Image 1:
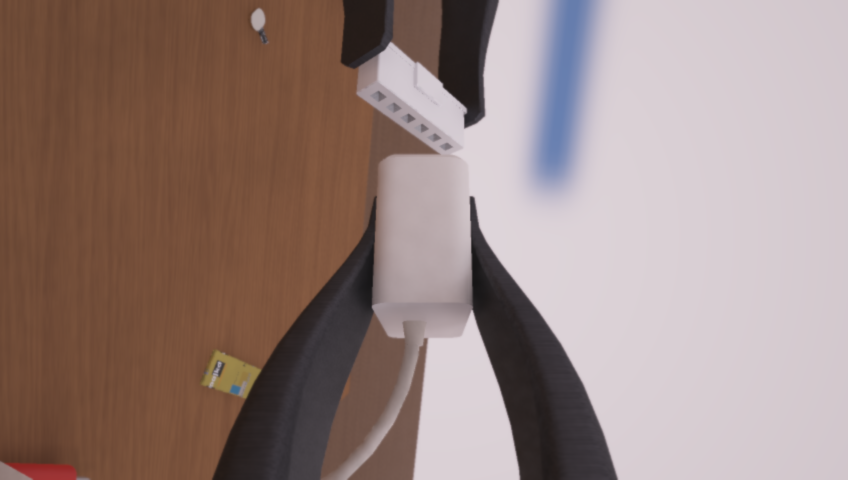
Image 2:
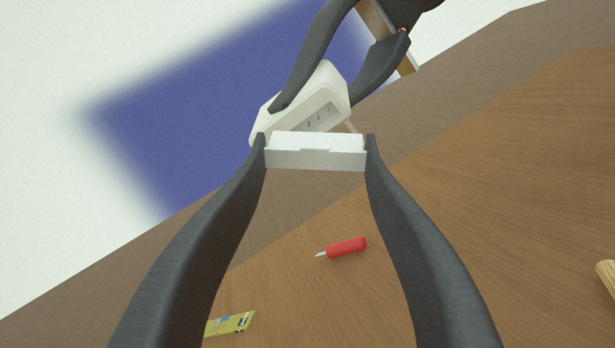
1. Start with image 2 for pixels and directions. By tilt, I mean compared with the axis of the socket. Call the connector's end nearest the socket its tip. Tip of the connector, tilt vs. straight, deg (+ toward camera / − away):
2°

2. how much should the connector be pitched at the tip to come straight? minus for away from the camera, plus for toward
-2°

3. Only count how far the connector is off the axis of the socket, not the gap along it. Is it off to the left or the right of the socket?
right

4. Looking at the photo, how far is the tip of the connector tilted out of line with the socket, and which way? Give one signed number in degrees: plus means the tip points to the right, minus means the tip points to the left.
2°

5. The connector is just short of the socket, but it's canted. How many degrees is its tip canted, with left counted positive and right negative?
-2°

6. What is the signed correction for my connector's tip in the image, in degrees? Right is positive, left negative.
-2°

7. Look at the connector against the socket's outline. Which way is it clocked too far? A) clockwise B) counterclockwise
A

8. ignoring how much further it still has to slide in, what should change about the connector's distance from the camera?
make it farther

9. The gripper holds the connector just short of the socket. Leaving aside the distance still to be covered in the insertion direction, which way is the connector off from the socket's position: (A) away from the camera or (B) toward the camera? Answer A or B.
B
